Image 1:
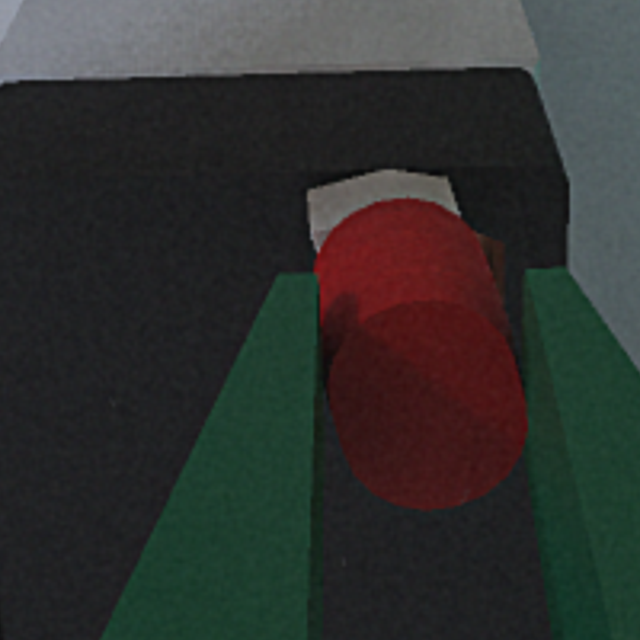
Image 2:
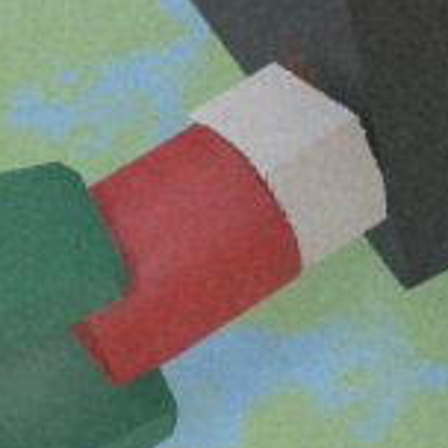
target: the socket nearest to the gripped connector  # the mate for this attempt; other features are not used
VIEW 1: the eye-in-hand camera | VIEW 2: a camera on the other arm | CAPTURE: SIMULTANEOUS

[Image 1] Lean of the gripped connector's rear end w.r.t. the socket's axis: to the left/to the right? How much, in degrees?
right, 3 deg
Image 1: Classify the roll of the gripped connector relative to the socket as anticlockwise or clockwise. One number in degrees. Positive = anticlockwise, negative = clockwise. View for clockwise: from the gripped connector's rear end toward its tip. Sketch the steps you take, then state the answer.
Across its tip, its midline runs from (329, 267) to (461, 232)
Matched to the socket, that would run from (327, 253) to (463, 246)
So it's rolled about 13° anticlockwise
Answer: 13
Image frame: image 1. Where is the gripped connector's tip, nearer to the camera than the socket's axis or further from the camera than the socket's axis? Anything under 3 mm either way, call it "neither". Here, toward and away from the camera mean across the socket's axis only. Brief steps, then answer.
Image 1: tip at (395, 249), socket at (435, 297)
Image 2: tip at (338, 141), socket at (328, 129)
Let g be the gap along the axis, d the offset away from image 1's camera, and s the offset to the right in image 1
s ≈ -3.4 mm
In image 1 it looks -5.0 mm out along the axis: 0.54 g + 0.84 d + 0.02 s = -5.0
In image 2 it looks -0.3 mm out along the axis: 0.98 g + 0.17 d + 0.13 s = -0.3
Solving: g = 1.3 mm, d = -6.7 mm
Answer: nearer
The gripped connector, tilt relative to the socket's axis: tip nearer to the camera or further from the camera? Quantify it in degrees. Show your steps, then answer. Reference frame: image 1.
If it were straight, the gripped connector would be seen about 31° from end-on
It's seen about 24° from end-on
Its rear end leans 31 - 24 = 7° nearer to the camera, so its tip points further from the camera
Answer: further, 7 deg
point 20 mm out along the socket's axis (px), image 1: (452, 423)
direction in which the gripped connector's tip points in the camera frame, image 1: [-0.06, -0.22, 0.97]
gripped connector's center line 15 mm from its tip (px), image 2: (208, 222)
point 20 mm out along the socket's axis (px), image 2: (149, 213)
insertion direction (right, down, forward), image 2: [0.87, -0.42, 0.26]
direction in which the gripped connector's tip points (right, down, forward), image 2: [0.80, -0.51, 0.32]
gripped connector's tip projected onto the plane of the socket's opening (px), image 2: (349, 136)
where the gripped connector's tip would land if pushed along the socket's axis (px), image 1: (394, 243)
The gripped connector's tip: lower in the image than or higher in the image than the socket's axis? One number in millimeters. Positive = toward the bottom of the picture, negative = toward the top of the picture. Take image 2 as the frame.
1.5
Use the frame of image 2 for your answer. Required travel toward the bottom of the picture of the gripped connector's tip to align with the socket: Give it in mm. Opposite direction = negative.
-1.5
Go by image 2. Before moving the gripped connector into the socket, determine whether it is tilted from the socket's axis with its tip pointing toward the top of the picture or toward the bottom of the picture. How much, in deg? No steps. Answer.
up, 7 deg
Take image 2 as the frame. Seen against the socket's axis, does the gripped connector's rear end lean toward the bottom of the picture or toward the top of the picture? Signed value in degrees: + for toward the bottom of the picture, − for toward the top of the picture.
7
